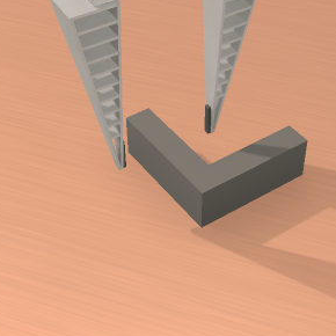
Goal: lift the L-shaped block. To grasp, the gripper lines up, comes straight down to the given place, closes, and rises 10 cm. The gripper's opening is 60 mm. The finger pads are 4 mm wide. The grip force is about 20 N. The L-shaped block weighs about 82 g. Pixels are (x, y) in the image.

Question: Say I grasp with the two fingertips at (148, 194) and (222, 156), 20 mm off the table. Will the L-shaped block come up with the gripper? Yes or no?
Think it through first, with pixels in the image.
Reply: Way in: clear.
The fingers overlap it by 12 mm from their tips.
Width at the pads: 18 mm
Once gripped, the pads press on it head-on.
Weight: about 82 g
Center of mass: (209, 167), 19 mm horizontally from the middle of where it's gripped
The pads can hold that.
Answer: Yes
